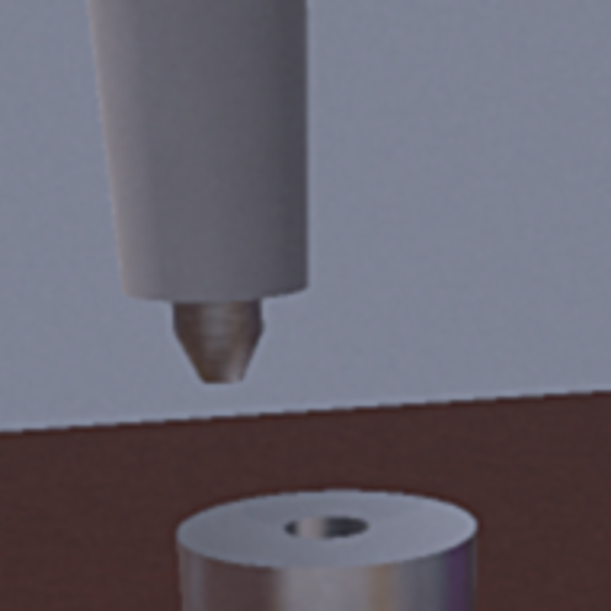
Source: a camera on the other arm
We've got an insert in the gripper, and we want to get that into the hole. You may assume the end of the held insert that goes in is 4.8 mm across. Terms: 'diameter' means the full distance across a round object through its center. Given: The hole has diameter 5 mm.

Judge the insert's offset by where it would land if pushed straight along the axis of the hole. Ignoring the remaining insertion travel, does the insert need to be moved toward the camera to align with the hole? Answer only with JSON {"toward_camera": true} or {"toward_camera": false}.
{"toward_camera": false}
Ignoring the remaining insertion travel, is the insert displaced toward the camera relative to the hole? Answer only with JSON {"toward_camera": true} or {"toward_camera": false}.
{"toward_camera": true}
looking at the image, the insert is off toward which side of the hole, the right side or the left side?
the left side
